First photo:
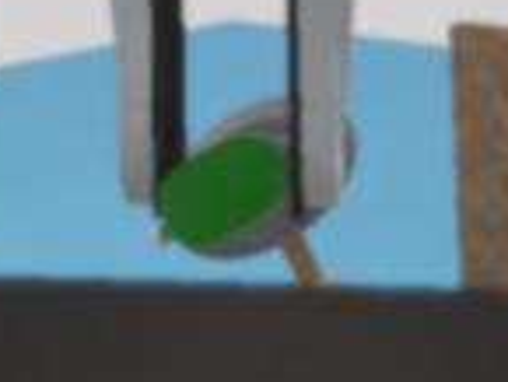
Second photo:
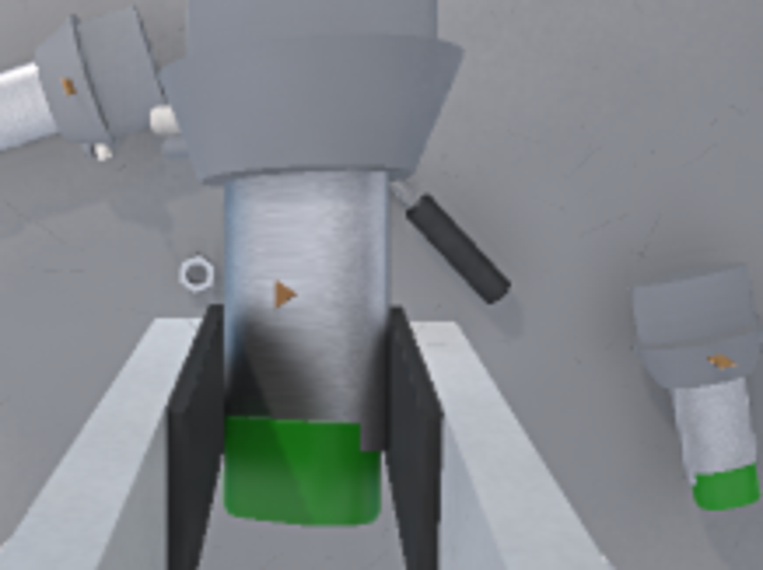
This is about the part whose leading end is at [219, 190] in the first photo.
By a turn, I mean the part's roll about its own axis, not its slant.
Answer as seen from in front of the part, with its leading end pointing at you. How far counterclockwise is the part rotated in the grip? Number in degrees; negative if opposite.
29

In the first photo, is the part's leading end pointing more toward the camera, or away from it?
Toward
